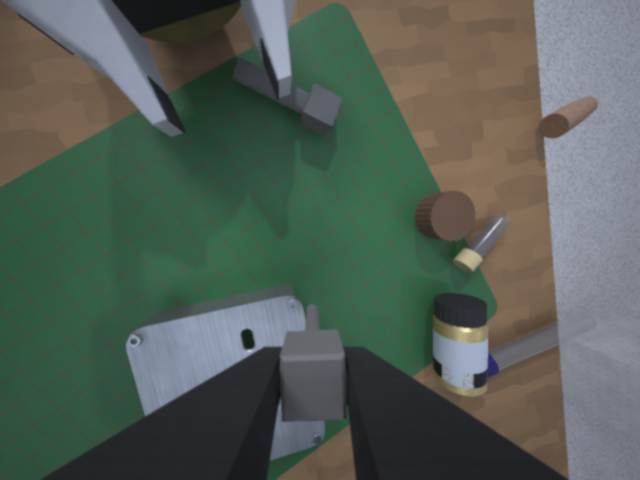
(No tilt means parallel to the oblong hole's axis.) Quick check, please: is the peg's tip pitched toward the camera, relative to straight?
No

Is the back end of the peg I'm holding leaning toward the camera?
Yes.

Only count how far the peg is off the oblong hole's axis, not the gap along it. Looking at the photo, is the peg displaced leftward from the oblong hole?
No

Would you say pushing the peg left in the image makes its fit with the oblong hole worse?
No

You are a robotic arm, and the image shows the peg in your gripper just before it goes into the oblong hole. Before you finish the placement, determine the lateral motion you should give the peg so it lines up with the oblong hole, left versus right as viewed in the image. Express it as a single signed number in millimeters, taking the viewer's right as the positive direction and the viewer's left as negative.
-33.9 mm

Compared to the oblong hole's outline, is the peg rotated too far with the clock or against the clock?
with

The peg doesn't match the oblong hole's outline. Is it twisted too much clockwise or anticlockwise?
clockwise

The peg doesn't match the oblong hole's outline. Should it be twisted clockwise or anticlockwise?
anticlockwise

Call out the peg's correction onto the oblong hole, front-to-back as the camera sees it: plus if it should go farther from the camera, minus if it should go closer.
+15.2 mm

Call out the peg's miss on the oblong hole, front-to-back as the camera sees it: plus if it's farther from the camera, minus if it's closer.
-15.2 mm

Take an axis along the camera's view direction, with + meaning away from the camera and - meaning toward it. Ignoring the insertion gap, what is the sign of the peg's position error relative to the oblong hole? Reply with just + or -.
-

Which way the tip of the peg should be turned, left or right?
It should be turned to the left.
